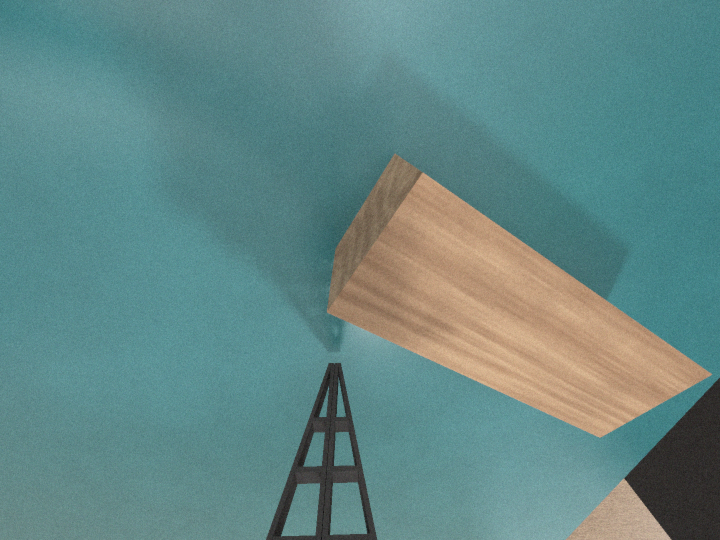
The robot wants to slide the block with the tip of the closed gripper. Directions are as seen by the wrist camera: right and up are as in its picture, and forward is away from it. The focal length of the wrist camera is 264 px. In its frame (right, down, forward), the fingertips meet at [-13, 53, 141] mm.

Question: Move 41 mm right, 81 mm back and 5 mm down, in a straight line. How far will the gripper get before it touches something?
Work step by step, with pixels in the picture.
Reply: Path of the gripper's tip: [335, 368] to [479, 522]
Height above the table: 10 mm to 84 mm
Nothing is in the way.
Answer: All the way

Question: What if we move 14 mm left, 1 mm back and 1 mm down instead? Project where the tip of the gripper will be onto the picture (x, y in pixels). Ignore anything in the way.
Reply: [308, 371]

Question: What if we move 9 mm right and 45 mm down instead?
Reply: [352, 451]

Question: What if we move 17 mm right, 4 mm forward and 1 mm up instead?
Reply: [366, 363]
